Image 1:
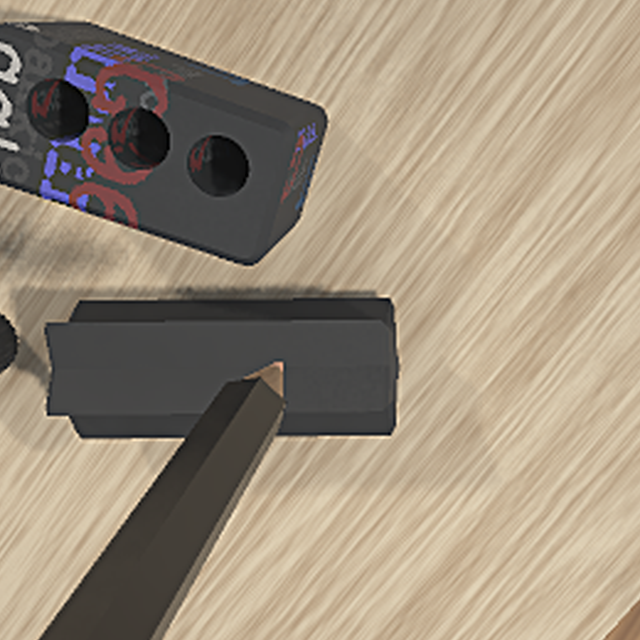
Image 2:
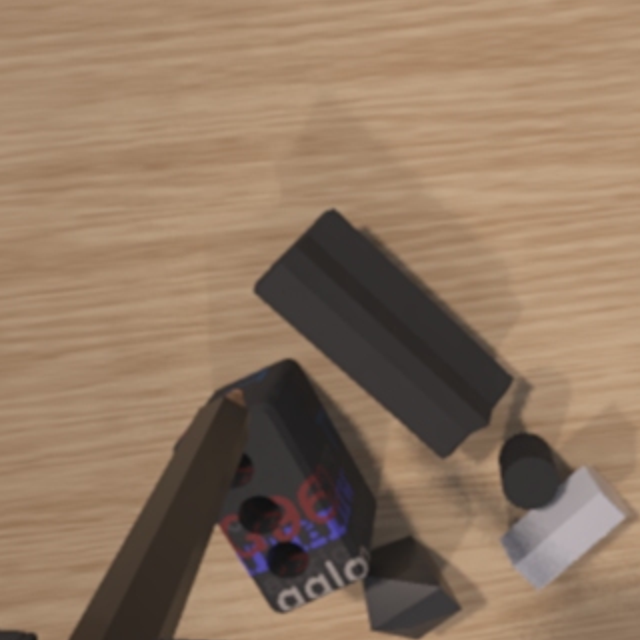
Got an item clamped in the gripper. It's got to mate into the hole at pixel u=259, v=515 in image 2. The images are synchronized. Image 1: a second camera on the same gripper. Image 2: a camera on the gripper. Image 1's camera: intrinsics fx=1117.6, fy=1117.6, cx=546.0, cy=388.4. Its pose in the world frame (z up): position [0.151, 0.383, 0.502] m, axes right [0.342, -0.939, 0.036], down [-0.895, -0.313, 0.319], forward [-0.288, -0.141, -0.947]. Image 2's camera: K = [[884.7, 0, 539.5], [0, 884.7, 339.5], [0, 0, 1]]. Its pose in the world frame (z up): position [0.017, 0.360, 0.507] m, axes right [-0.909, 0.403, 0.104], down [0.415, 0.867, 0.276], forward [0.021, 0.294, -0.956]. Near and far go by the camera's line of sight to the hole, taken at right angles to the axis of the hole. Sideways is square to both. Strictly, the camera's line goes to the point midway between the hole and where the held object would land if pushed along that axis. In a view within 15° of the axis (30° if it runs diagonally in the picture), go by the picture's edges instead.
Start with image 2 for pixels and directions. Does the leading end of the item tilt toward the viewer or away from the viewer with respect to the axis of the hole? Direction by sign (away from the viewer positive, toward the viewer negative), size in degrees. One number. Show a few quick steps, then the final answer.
If it were straight, the item would be seen about 23° from end-on
It's seen about 20° from end-on
Its back end leans 23 - 20 = 3° toward the viewer, so its leading end points away from the viewer
=> 3

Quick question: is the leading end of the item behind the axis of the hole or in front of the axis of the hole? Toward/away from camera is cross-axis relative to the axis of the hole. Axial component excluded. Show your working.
Image 2: leading end at (238, 392), hole at (259, 515)
Image 1: leading end at (279, 364), hole at (138, 138)
Let g be the gap along the axis, d the offset away from image 2's camera, and s the offset to the right in image 2
s ≈ -17.4 mm
In image 2 it looks -22.5 mm out along the axis: 0.48 g + 0.87 d + 0.06 s = -22.5
In image 1 it looks 41.3 mm across the axis (down is positive): -1.0 d - 0.02 s = 41.3
Solving: g = 29.5 mm, d = -41.0 mm
=> in front

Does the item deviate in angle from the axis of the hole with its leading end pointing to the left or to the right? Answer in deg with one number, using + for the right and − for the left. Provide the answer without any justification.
-3

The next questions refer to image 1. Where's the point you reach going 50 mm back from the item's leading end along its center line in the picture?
(189, 505)

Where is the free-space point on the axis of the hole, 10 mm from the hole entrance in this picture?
(121, 144)

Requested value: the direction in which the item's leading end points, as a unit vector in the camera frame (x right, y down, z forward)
[0.01, -0.38, 0.93]

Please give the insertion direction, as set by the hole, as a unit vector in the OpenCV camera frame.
[-0.04, -0.32, 0.95]

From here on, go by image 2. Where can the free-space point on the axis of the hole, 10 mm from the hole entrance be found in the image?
(251, 533)

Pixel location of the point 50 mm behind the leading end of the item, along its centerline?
(192, 489)

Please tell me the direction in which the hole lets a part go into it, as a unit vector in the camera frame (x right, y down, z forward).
[-0.10, -0.28, 0.96]

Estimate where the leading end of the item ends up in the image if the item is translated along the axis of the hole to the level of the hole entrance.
(264, 352)

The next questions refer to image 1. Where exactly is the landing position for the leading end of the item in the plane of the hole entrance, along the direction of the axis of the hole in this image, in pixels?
(308, 318)

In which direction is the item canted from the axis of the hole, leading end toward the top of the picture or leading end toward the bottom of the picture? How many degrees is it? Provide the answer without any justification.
up, 4°
